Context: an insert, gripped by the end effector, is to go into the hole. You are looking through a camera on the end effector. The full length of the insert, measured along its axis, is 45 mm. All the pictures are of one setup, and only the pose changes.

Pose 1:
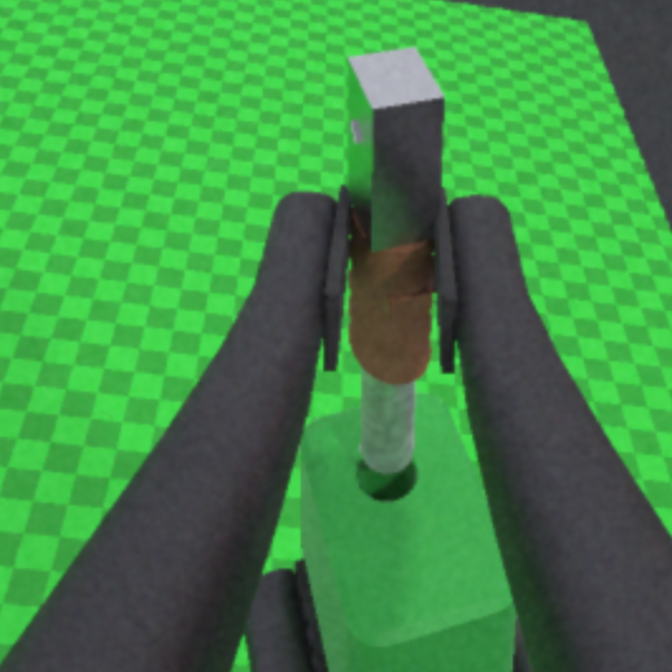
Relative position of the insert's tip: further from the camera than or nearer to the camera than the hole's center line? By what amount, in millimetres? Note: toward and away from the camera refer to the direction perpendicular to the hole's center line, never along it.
0.0 mm

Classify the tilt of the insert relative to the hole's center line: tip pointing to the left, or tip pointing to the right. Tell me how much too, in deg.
0°
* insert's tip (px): (387, 451)
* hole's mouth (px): (386, 472)

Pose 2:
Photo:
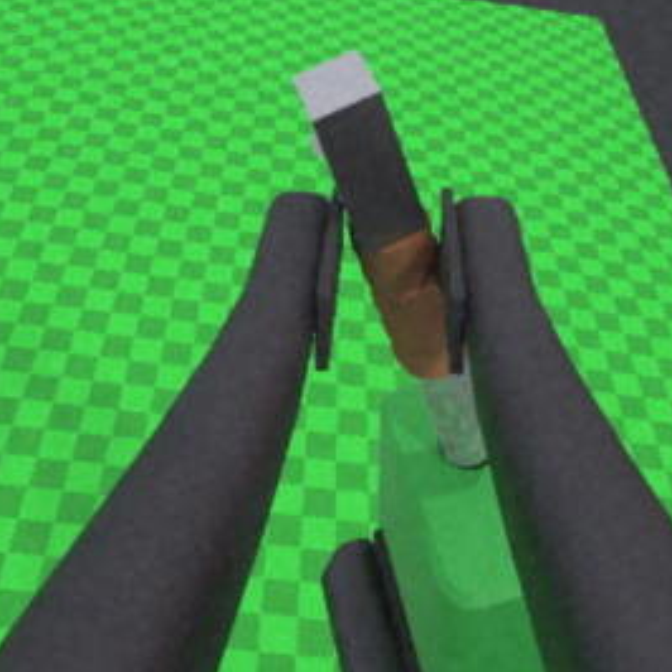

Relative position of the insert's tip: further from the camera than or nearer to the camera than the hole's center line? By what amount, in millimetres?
nearer, 2.3 mm

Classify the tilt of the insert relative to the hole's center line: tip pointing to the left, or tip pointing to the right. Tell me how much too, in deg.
right, 18°
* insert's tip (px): (470, 443)
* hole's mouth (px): (468, 442)

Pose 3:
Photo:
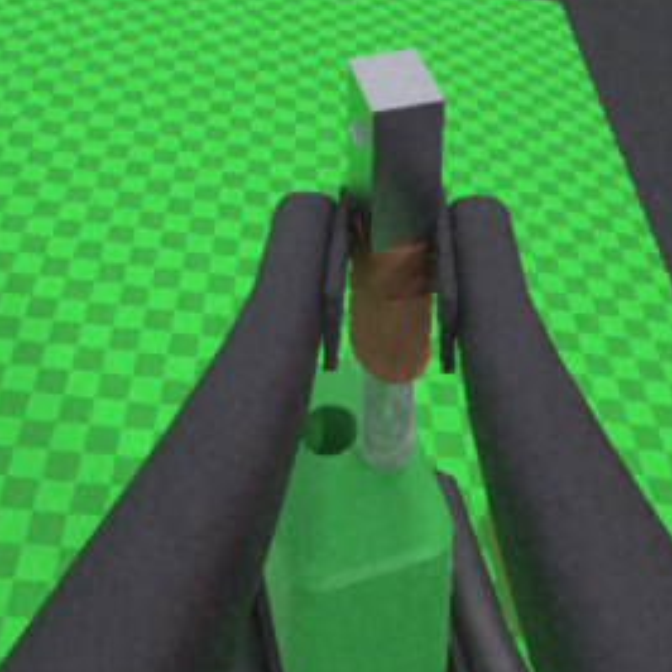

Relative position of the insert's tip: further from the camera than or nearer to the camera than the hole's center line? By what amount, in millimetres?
nearer, 3.9 mm

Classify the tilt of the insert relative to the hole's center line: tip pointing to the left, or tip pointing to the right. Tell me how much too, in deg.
0°
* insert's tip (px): (386, 448)
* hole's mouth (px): (328, 428)

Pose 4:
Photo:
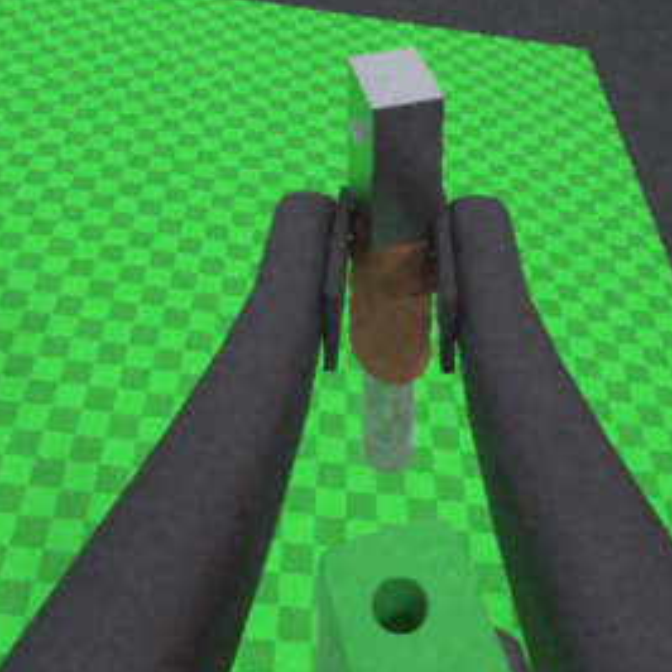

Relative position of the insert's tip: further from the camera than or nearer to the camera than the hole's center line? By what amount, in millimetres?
nearer, 0.1 mm

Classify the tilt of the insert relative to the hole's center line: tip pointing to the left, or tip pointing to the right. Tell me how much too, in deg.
0°
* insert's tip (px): (387, 451)
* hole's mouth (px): (400, 604)

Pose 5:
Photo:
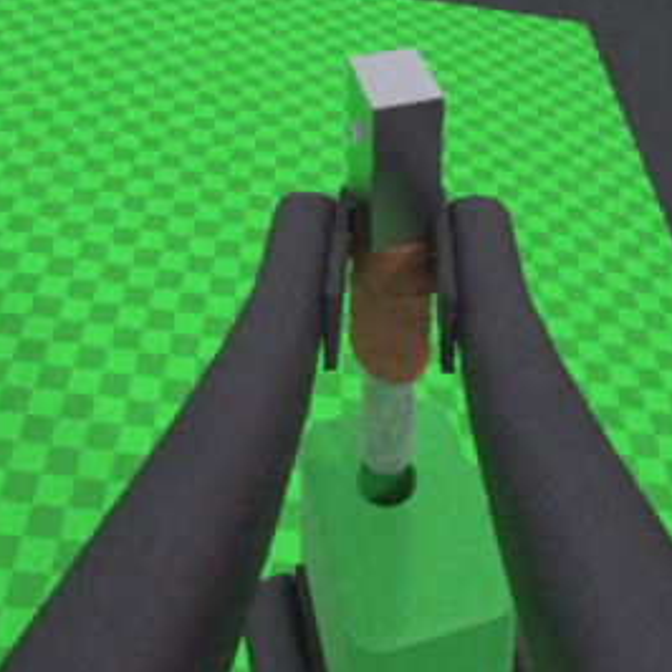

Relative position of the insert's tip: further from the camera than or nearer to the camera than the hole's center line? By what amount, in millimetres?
0.0 mm

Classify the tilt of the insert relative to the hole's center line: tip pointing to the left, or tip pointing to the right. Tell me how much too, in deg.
0°
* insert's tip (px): (387, 451)
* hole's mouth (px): (386, 478)

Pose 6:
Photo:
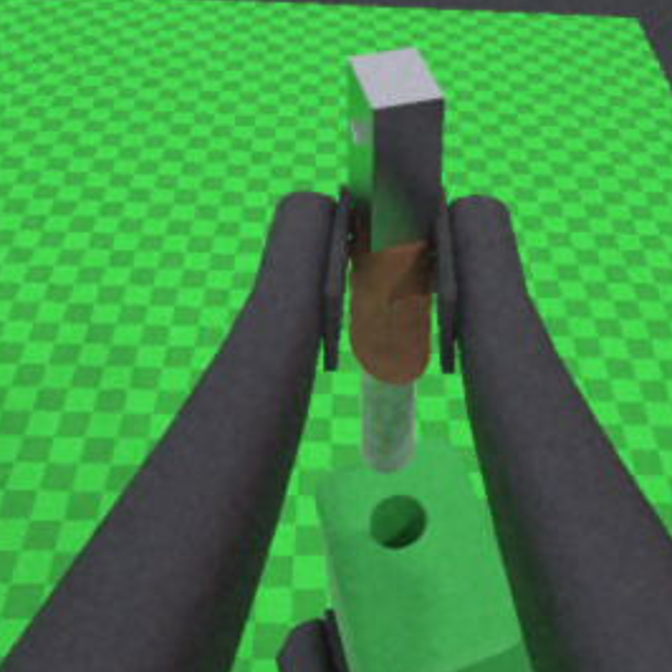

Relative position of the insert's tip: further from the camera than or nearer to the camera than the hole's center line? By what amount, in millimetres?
nearer, 1.5 mm

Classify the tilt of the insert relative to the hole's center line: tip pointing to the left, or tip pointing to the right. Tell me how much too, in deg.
left, 7°
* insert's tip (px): (387, 451)
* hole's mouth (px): (397, 520)

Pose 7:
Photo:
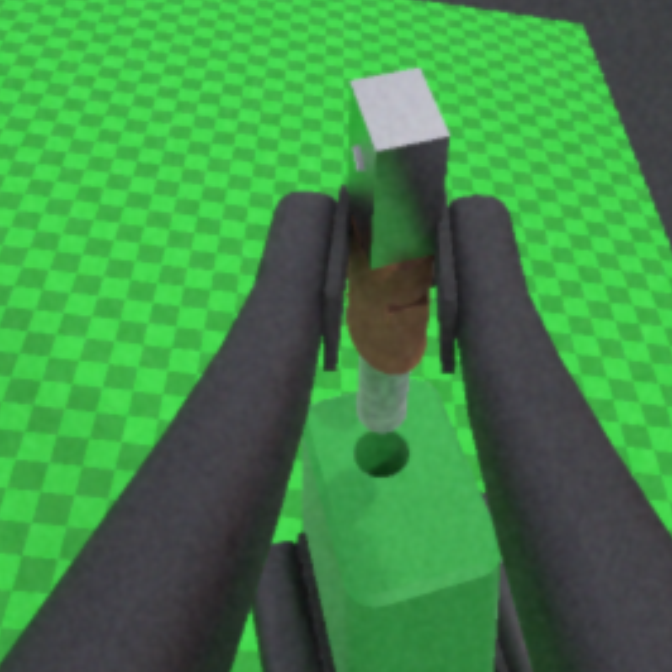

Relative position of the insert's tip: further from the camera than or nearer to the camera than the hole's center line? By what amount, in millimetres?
nearer, 3.1 mm

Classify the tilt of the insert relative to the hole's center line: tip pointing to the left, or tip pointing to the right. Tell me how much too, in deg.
left, 1°
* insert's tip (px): (381, 409)
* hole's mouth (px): (381, 451)

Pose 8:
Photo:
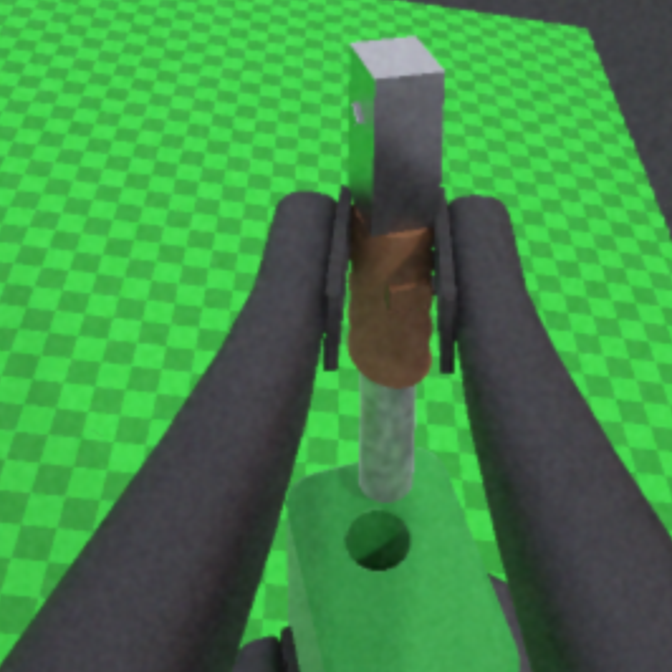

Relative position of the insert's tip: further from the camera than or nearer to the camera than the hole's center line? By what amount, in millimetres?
further, 3.5 mm

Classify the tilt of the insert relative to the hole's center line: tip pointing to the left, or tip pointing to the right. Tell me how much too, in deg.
0°
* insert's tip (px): (385, 481)
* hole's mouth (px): (378, 538)
